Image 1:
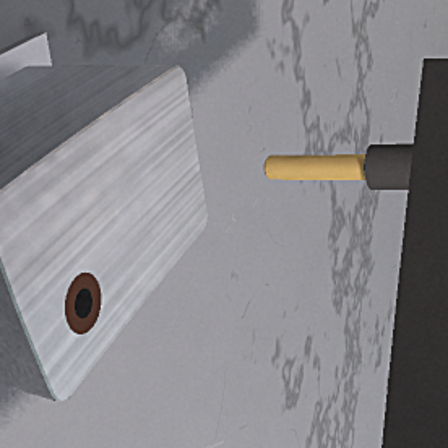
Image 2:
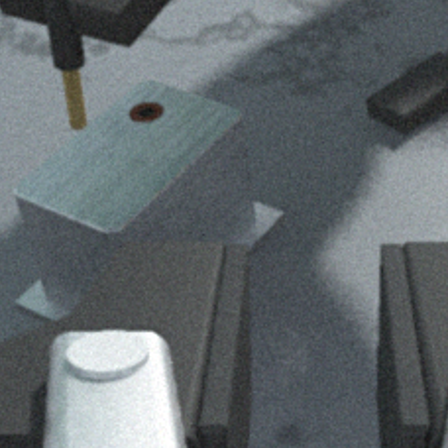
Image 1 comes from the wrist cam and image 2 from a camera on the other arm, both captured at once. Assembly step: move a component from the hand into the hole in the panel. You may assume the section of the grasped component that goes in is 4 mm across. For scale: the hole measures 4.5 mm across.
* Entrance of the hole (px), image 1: [83, 303]
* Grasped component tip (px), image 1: [267, 167]
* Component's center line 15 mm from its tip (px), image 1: [353, 167]
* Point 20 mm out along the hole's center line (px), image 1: [199, 324]
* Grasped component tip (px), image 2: [78, 126]
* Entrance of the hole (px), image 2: [146, 112]
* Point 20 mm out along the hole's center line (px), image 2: [133, 46]
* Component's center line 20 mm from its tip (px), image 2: [68, 54]
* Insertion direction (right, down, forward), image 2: [0.07, 0.74, 0.67]
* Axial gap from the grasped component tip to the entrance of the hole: 19 mm
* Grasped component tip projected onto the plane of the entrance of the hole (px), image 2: [94, 190]
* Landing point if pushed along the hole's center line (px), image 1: [168, 160]
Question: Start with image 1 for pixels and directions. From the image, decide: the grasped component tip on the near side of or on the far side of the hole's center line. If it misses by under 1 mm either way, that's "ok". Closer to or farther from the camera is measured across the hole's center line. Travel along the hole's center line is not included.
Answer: Far side
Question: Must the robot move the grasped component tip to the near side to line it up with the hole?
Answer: Yes
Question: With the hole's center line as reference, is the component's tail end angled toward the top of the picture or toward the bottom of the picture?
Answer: Up
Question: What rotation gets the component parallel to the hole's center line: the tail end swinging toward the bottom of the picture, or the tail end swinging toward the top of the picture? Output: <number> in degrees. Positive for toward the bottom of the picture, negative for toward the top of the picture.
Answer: +4
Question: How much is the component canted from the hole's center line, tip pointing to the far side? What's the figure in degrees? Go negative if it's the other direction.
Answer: +4
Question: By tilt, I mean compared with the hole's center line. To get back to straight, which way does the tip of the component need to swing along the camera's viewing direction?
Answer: Toward the camera
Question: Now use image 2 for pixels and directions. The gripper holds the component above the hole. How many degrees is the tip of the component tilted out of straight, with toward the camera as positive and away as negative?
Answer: -3°
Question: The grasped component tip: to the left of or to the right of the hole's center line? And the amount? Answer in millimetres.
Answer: 17 mm left
